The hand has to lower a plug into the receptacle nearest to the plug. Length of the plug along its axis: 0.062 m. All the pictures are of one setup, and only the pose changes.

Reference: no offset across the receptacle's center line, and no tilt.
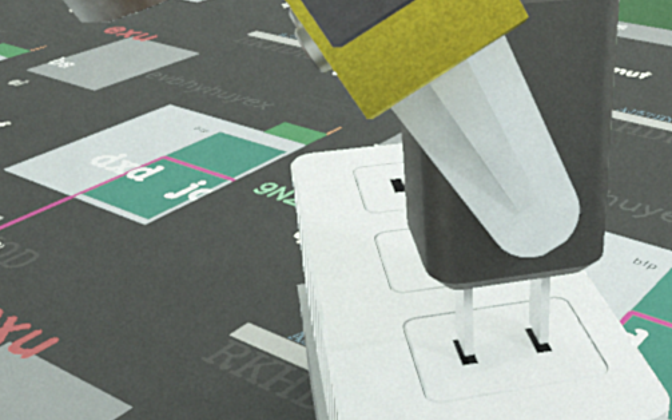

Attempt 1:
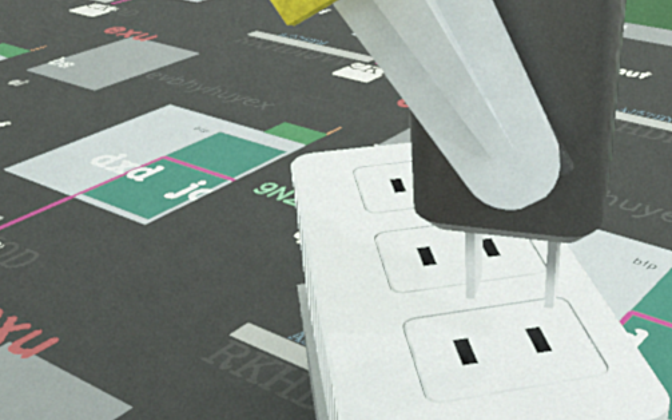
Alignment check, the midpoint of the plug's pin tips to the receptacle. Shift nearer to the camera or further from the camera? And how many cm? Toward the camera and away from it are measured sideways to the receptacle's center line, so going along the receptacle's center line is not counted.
0.0 cm

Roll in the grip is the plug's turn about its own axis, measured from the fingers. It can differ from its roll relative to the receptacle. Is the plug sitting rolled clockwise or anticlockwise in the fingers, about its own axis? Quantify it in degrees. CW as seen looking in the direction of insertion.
Clockwise, 8°

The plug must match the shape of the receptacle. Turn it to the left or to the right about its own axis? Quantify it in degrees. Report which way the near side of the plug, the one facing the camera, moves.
Right, 25°
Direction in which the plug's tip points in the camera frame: [-0.01, 0.82, 0.57]

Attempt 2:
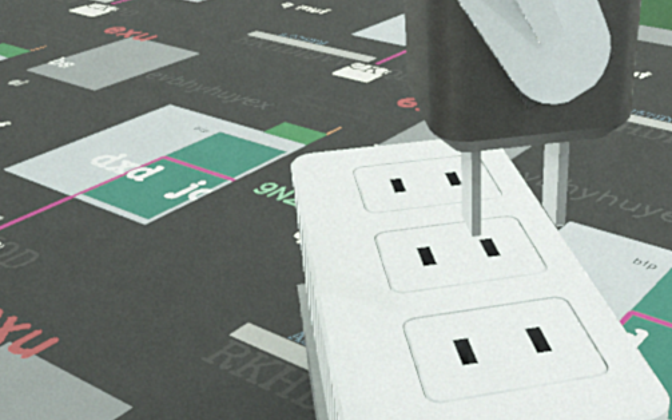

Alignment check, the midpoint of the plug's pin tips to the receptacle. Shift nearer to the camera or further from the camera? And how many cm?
Further, 0.4 cm

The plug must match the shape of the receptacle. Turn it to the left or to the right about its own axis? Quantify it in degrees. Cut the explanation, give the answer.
0°
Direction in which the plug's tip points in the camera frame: [-0.01, 0.84, 0.54]

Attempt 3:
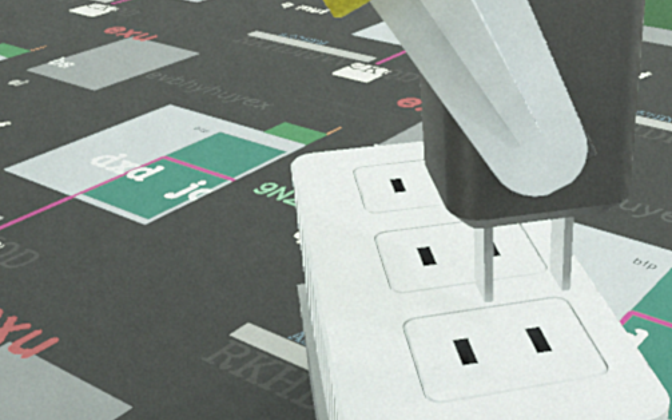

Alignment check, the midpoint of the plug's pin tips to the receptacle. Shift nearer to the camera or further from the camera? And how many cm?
0.0 cm

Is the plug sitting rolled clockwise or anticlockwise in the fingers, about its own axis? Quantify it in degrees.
Anticlockwise, 11°

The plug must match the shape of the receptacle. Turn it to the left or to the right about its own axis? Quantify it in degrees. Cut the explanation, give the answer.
0°
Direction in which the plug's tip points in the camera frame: [0.00, 0.86, 0.51]

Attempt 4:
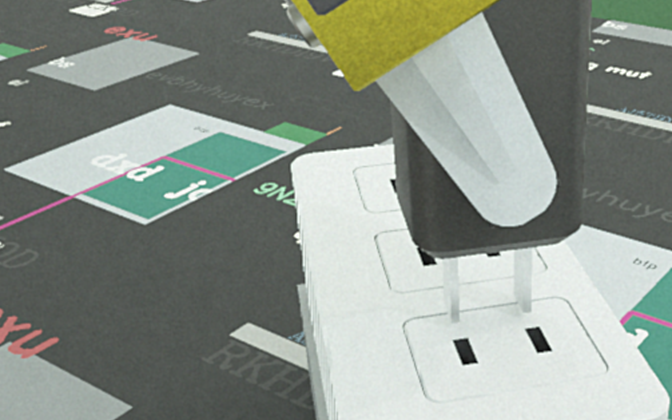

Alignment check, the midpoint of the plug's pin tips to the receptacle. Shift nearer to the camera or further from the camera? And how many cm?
Nearer, 0.9 cm

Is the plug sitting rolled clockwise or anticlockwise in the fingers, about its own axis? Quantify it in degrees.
Clockwise, 1°

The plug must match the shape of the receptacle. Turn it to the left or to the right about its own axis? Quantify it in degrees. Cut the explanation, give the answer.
Right, 1°
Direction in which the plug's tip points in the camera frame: [0.01, 0.86, 0.51]

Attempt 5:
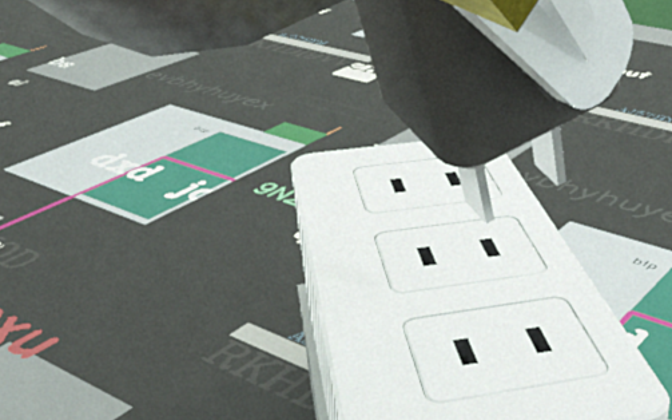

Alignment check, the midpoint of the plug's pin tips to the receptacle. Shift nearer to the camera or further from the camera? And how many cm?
Further, 0.1 cm

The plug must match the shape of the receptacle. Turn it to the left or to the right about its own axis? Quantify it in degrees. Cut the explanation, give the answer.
Left, 15°
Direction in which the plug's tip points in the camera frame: [0.14, 0.67, 0.73]

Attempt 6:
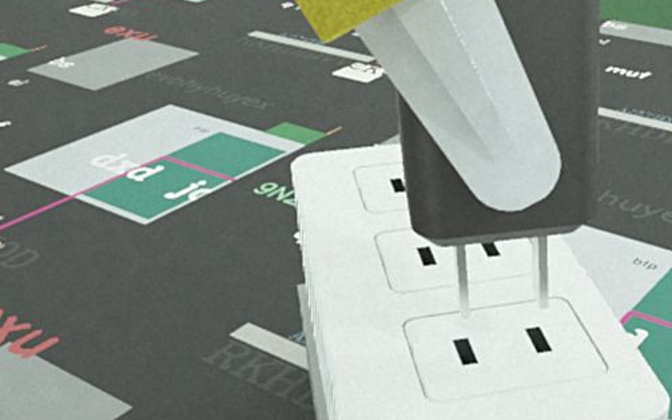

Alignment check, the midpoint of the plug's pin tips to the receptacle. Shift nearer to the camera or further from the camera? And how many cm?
0.0 cm

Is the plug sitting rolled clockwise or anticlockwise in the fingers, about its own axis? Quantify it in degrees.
0°

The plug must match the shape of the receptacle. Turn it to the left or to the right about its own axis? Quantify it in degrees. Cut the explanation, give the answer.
Right, 7°
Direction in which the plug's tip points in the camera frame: [0.04, 0.86, 0.50]

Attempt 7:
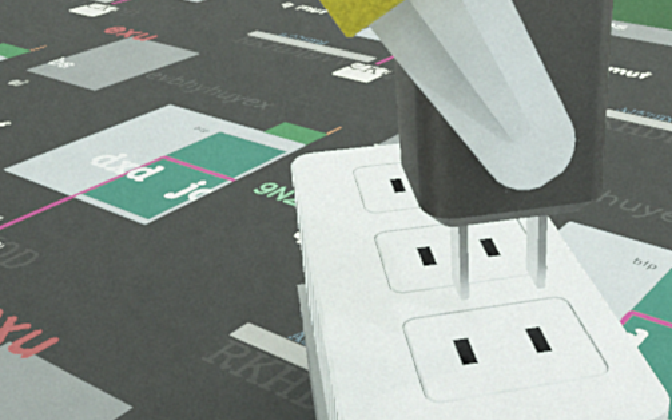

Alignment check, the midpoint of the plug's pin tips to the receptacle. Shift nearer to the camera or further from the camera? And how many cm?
Nearer, 0.2 cm

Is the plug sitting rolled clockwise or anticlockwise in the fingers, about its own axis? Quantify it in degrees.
0°

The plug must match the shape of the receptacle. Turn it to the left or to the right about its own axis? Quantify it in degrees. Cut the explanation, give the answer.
0°
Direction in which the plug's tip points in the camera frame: [0.00, 0.86, 0.51]
